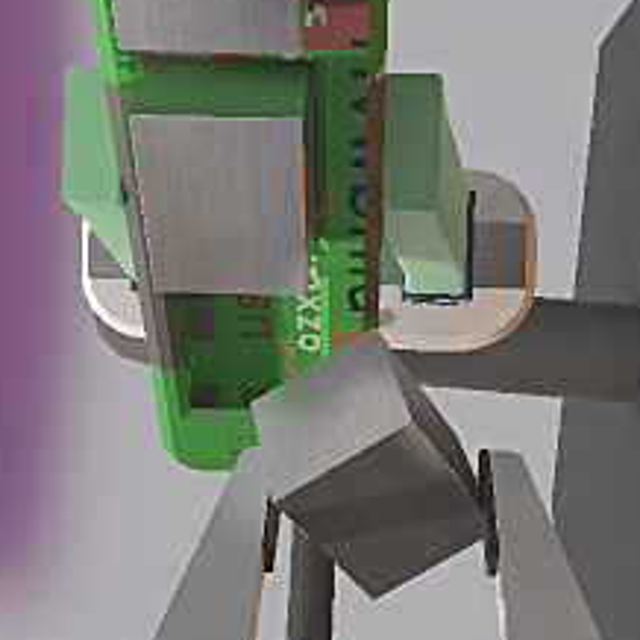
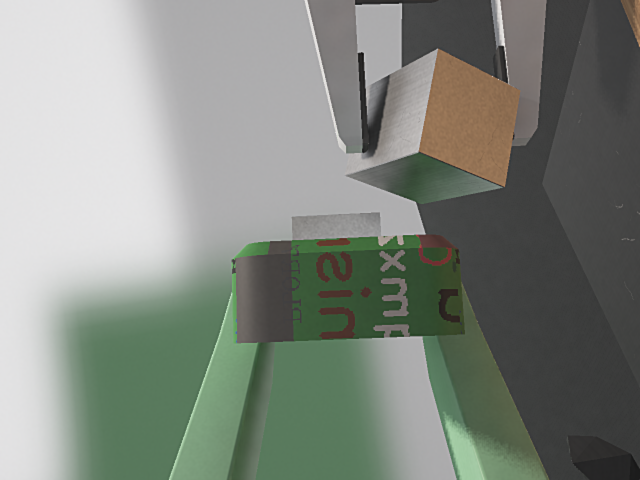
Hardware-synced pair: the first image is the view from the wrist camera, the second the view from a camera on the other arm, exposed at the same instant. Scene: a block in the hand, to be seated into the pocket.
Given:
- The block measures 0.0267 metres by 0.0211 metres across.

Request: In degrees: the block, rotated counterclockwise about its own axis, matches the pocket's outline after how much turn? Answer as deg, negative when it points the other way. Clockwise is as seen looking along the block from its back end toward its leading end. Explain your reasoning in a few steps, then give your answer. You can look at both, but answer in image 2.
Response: Across its leading end, its midline runs from [378, 165] to [459, 196]
Matched to the pocket, that would run from [369, 171] to [471, 191]
So it's rolled about 31° counterclockwise
Answer: -31

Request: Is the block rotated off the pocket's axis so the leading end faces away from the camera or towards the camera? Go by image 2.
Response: towards

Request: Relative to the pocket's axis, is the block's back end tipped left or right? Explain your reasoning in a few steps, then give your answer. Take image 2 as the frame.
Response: Leading end at [420, 181]
20 mm back along its center line: [437, 92]
If it were straight, that would be at [414, 88]
The difference has a component of 22.9 px right
At about 4.8 px/mm, that's 22.9 / 4.8 = 4.8 mm
Its back end leans asin(4.8 / 20) = 14° that way, so its leading end points left
Answer: right

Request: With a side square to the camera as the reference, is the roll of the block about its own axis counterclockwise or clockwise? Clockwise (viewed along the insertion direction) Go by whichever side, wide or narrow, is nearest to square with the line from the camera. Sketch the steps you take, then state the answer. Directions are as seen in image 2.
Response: Across its leading end, its midline runs from [378, 165] to [459, 196]
Square to the camera, that would run from [369, 172] to [471, 190]
So it's rolled about 34° counterclockwise
Answer: counterclockwise

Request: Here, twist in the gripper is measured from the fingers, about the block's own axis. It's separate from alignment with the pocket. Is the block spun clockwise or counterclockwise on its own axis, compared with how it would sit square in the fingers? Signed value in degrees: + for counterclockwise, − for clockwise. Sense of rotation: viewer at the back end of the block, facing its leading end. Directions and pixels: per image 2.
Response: 30
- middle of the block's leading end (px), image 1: [358, 419]
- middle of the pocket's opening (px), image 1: [249, 352]
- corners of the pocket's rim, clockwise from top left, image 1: [169, 279], [318, 283], [321, 417], [188, 414]
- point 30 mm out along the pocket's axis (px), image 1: [227, 490]
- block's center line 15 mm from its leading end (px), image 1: [381, 488]
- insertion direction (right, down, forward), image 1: [0.02, -0.68, 0.74]
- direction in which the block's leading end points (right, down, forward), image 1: [-0.22, -0.62, 0.75]
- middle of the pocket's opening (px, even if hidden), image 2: [336, 258]
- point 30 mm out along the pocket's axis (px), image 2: [330, 116]
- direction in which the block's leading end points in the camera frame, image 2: [-0.21, 0.96, -0.19]
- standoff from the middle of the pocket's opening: 15.1 mm
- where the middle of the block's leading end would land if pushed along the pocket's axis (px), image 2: [424, 254]
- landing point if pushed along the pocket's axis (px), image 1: [361, 354]

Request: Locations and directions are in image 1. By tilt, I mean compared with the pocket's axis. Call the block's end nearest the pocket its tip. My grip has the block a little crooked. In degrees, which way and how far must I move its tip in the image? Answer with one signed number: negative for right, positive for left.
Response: -14°

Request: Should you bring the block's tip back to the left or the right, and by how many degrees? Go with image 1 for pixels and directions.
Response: The right, 14°
